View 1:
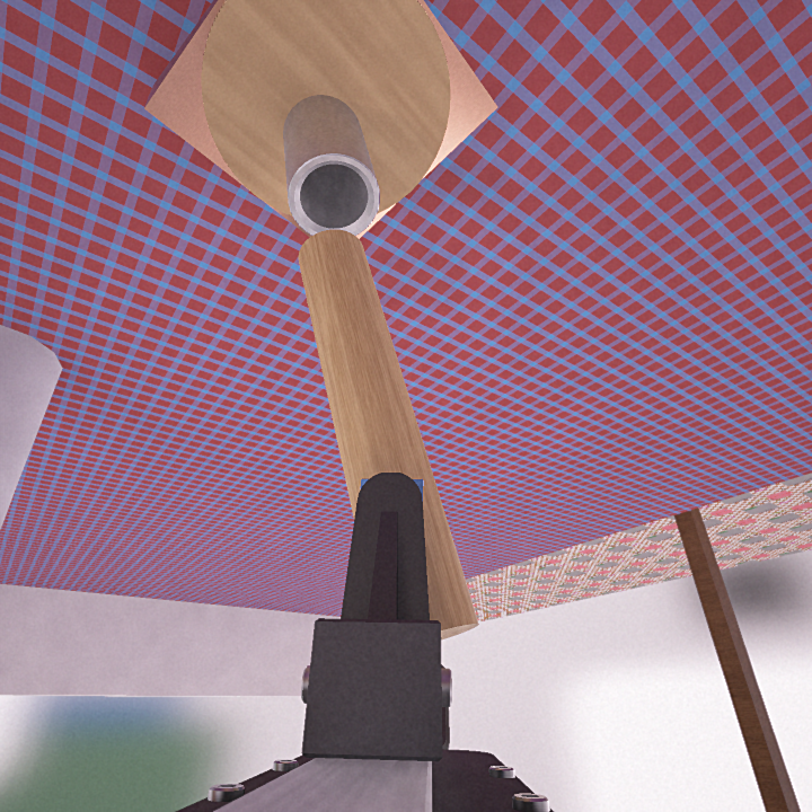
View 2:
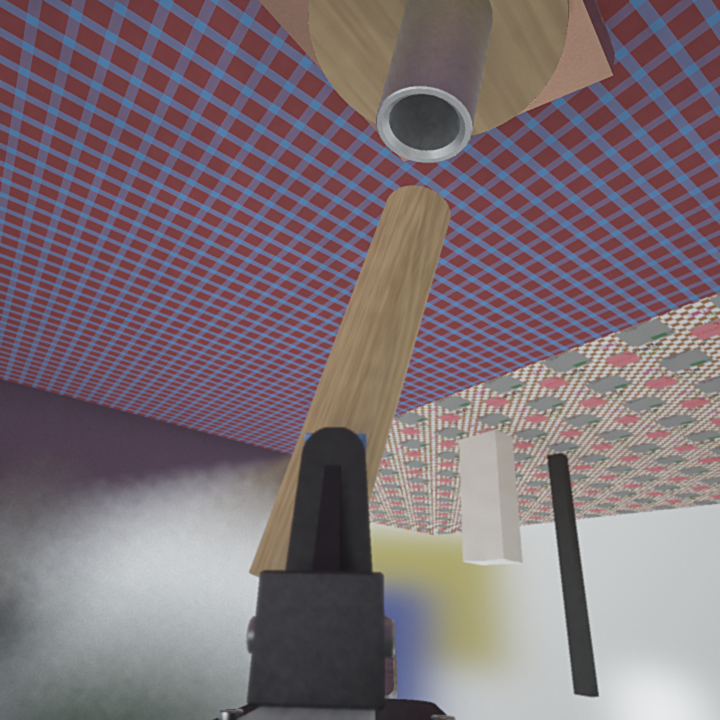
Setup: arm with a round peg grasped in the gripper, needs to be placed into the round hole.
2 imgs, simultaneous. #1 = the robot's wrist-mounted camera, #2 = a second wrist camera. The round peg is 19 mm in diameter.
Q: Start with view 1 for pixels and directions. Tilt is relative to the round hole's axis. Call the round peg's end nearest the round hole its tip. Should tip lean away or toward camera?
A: away

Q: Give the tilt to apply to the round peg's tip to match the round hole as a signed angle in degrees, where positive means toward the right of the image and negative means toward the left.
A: +3.9°

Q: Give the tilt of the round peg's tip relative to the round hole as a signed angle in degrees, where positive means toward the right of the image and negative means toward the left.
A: -3.9°

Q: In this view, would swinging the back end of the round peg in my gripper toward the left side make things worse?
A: No

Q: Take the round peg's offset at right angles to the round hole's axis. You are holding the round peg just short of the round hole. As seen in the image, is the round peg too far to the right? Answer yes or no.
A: No
